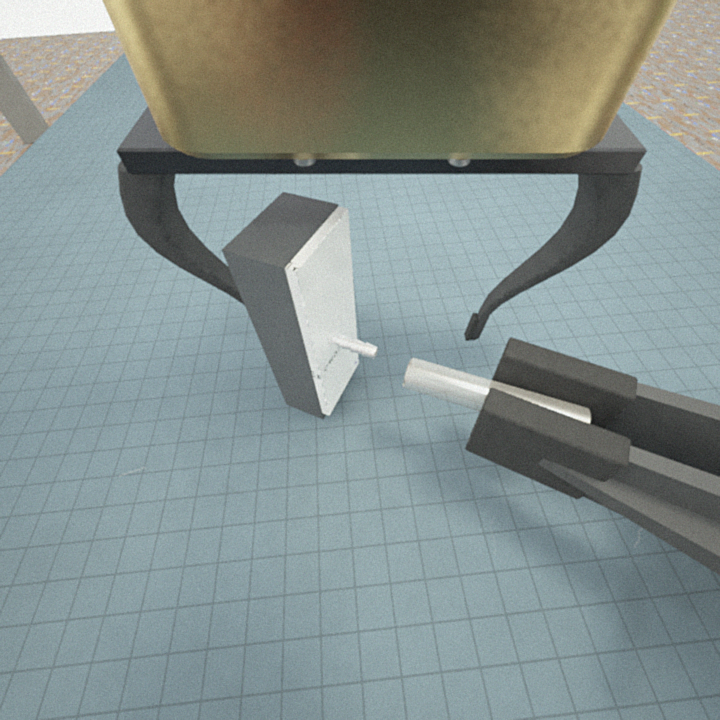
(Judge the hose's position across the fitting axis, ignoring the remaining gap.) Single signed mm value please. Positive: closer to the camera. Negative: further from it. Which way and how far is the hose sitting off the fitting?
2
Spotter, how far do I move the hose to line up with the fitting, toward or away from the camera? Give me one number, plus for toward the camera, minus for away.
-2 mm
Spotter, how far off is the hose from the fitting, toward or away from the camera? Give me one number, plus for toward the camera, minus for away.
+2 mm
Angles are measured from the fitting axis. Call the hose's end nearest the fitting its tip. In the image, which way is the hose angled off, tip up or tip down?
Tip down
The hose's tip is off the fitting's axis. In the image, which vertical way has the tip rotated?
Down
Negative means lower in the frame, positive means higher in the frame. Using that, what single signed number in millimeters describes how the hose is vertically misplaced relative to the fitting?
-3 mm
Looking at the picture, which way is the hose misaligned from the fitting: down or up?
Down
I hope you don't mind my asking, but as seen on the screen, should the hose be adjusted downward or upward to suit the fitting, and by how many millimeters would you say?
Upward, 3 mm
